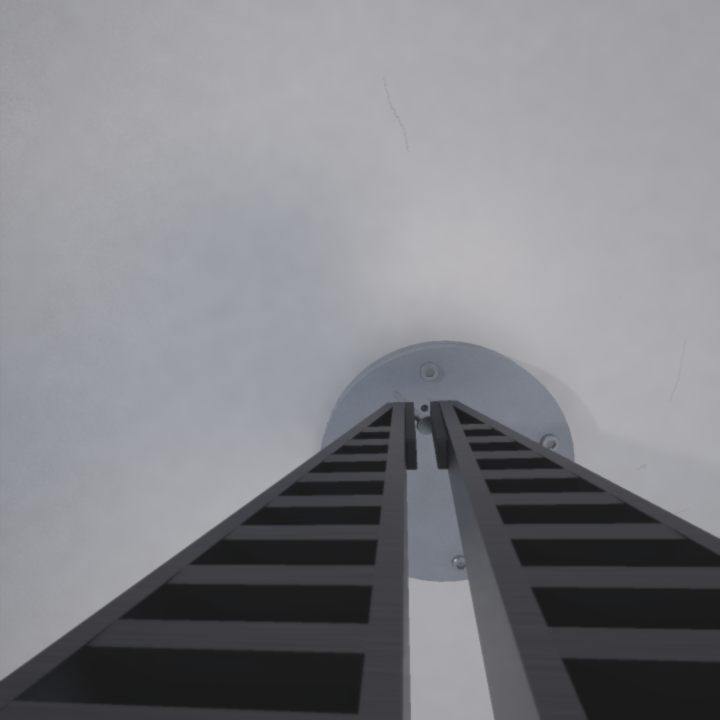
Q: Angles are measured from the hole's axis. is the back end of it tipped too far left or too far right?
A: right
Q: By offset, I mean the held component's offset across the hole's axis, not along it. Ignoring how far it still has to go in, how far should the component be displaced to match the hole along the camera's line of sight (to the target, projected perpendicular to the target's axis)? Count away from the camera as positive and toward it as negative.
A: +10.8 mm
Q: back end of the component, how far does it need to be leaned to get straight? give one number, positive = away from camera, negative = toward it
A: -5°
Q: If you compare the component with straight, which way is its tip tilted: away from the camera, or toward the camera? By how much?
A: Toward the camera, 5 degrees
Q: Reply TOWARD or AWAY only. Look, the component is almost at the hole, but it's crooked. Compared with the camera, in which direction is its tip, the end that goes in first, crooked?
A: TOWARD
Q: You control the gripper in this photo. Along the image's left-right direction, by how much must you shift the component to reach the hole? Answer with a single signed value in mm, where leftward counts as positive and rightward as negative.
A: -8.9 mm
